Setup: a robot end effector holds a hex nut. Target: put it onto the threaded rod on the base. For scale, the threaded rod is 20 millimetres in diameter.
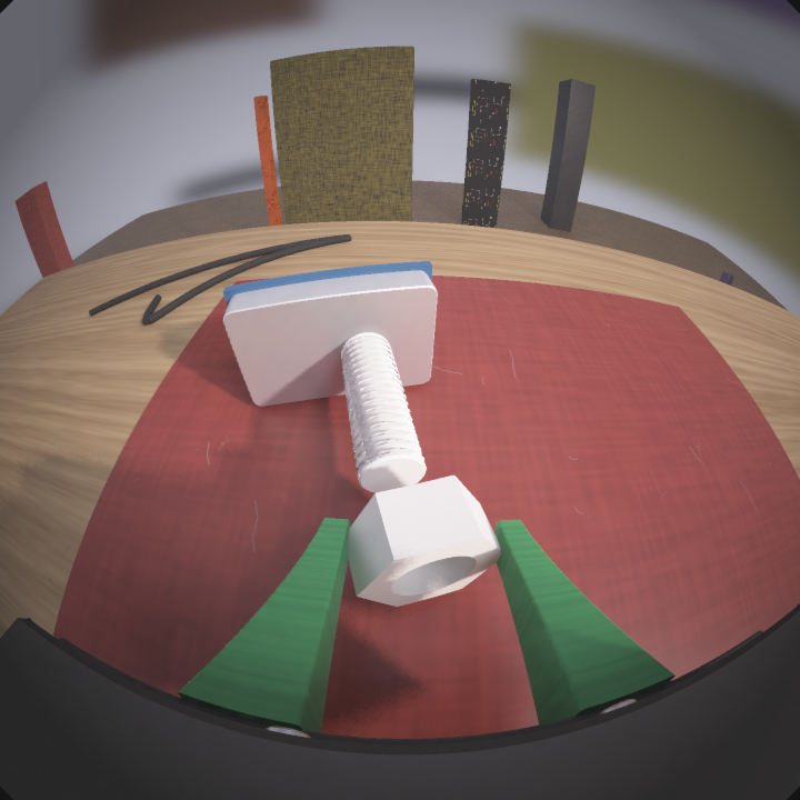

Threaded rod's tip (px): (393, 477)
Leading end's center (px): (413, 519)
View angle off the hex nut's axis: 61 degrees
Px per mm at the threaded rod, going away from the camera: 1.8
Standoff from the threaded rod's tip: 13.9 mm
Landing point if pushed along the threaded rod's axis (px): (403, 475)
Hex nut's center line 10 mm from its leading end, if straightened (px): (422, 555)
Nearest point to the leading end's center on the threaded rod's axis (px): (403, 521)

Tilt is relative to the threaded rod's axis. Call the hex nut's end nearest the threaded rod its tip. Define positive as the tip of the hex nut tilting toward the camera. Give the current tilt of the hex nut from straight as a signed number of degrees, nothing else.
-6

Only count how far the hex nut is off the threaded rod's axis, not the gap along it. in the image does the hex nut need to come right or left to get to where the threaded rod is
left

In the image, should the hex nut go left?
Yes

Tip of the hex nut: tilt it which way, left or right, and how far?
4° to the right

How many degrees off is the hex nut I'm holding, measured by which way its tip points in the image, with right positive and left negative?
-4°

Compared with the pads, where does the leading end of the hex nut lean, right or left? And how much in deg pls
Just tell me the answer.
16 degrees left
